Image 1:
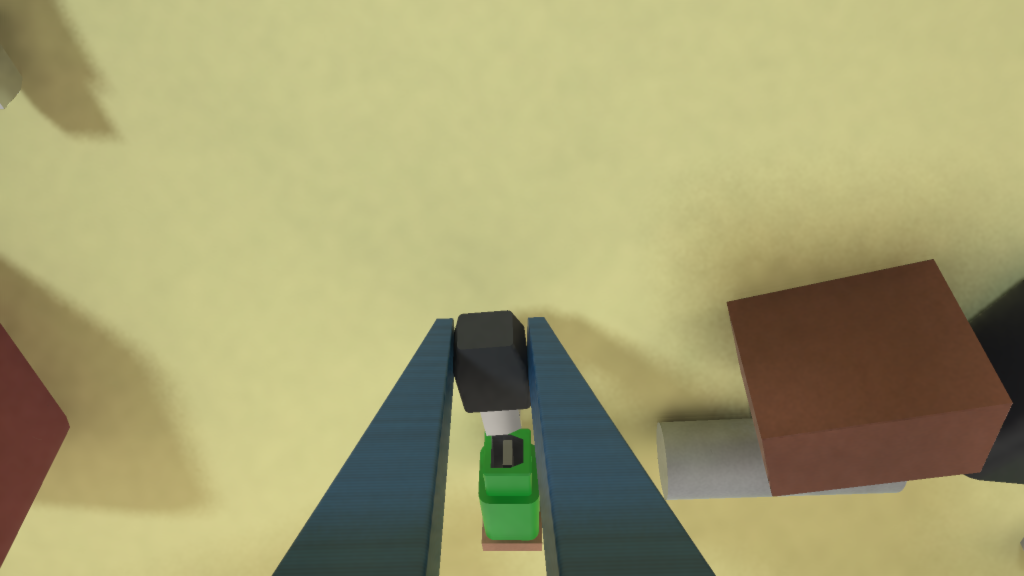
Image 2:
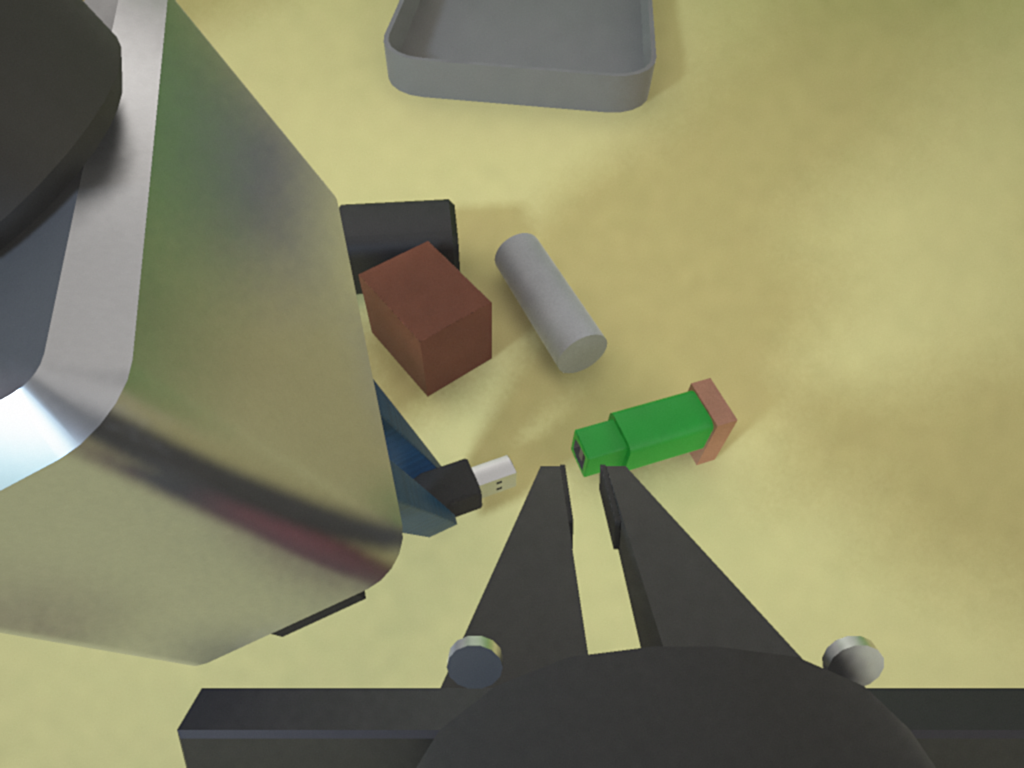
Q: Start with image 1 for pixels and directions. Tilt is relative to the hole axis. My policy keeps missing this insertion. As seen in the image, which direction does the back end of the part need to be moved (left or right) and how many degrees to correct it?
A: Right, 4 degrees
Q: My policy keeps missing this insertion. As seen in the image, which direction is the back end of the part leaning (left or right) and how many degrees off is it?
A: Left, 4 degrees
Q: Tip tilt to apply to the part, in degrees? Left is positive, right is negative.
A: +4°
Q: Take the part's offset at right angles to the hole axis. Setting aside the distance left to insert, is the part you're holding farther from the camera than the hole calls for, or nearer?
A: Nearer
